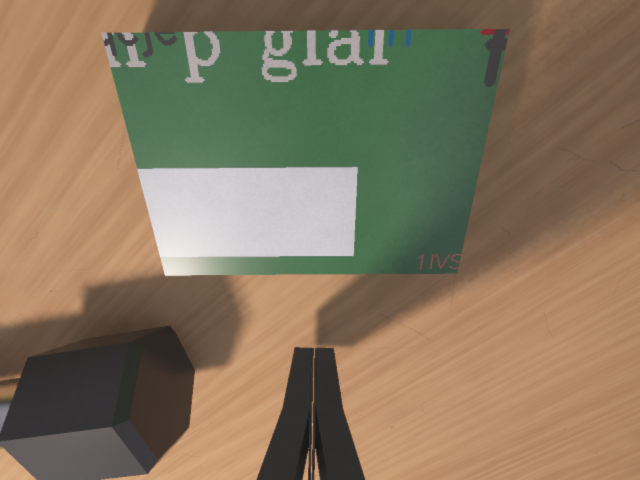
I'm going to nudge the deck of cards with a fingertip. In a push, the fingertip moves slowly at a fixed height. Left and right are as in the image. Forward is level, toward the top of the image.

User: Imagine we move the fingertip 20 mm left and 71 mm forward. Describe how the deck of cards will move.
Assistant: It slides, and turns clockwise by about 25° (seen from above).
